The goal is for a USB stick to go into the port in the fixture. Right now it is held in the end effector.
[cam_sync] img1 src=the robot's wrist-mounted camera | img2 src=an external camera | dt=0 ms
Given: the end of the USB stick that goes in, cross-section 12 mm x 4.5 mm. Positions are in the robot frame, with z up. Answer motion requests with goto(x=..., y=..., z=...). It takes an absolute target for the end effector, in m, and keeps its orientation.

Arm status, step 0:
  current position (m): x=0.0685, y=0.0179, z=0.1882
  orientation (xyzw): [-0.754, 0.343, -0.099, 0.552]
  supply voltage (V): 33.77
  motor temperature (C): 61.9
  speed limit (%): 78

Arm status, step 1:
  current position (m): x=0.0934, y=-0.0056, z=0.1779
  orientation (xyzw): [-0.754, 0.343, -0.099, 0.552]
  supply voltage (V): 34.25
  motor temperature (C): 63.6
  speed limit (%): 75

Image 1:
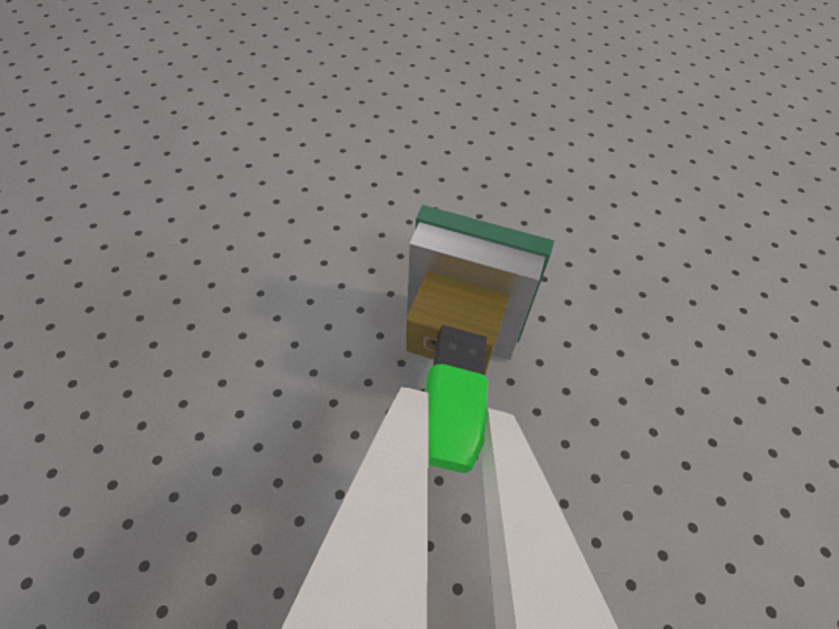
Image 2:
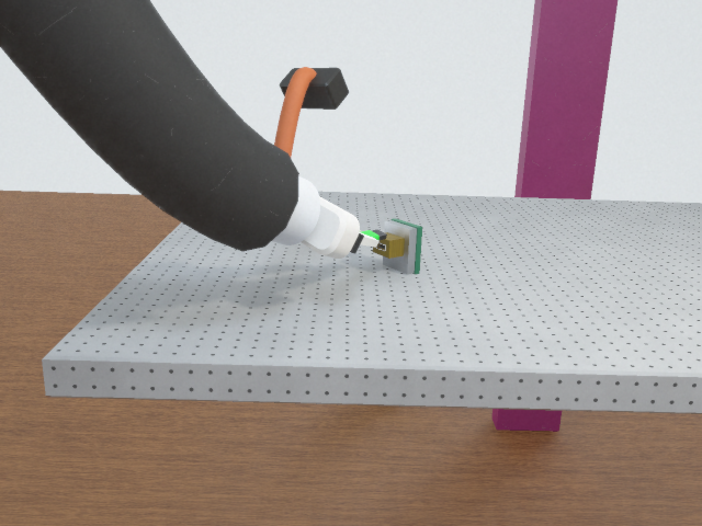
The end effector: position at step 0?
x=0.0685, y=0.0179, z=0.1882

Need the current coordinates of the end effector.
x=0.0934, y=-0.0056, z=0.1779
